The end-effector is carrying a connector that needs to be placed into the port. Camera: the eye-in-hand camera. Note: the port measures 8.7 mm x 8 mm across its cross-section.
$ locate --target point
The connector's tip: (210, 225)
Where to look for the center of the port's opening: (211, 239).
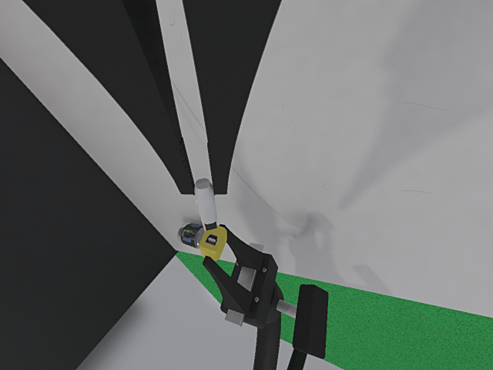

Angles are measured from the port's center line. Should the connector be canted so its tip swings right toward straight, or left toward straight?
Left
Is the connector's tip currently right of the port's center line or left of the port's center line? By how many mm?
right, 0.7 mm
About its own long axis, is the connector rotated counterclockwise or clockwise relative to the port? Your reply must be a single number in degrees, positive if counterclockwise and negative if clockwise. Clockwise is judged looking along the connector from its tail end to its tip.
+35
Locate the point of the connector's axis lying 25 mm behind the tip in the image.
(207, 207)
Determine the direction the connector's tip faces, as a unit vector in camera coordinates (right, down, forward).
[-0.03, 0.61, 0.79]
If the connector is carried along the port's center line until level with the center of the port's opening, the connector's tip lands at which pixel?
(212, 240)
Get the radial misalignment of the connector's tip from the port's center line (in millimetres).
1.4 mm
